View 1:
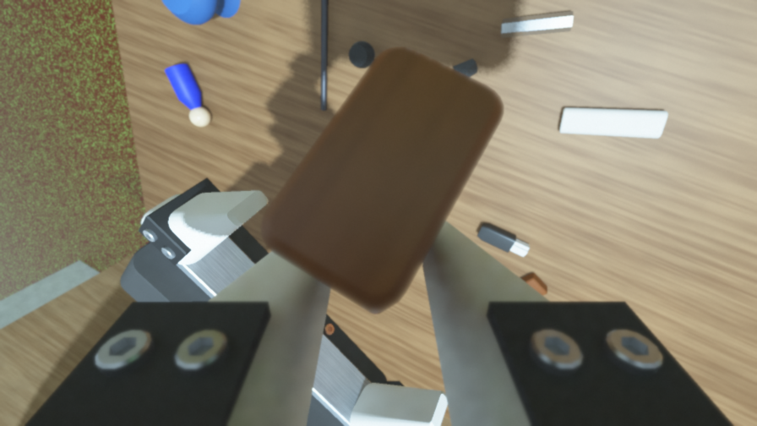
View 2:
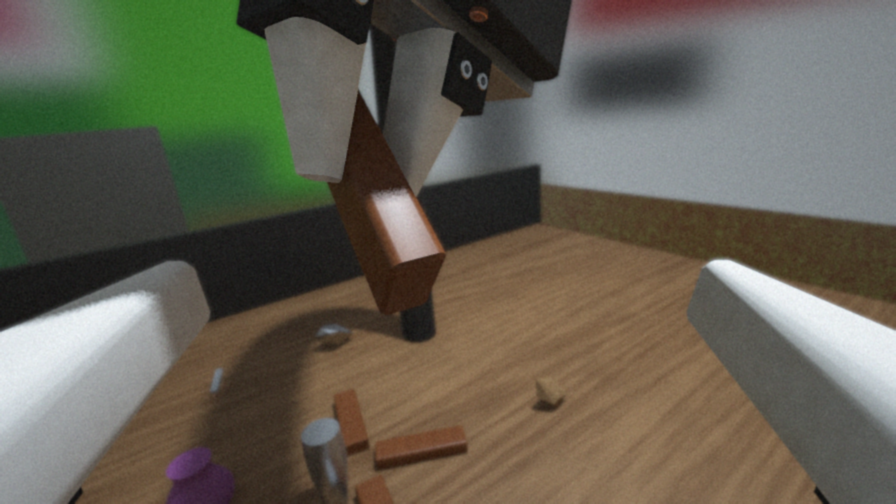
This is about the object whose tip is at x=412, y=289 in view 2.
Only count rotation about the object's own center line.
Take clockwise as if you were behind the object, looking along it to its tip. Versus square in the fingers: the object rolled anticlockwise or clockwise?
Clockwise

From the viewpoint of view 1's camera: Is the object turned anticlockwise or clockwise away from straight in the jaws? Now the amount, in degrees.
Clockwise, 31 degrees

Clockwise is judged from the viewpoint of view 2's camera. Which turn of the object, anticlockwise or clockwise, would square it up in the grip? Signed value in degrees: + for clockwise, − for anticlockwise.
31

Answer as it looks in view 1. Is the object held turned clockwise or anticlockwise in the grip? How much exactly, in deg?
Clockwise, 31 degrees
